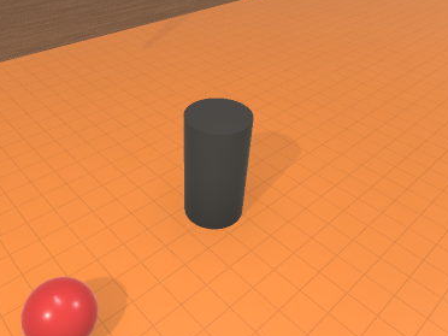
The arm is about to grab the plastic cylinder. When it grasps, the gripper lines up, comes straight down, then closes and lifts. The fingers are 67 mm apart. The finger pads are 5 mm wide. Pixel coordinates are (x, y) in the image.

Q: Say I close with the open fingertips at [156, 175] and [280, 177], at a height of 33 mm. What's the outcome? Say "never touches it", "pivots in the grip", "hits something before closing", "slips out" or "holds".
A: holds
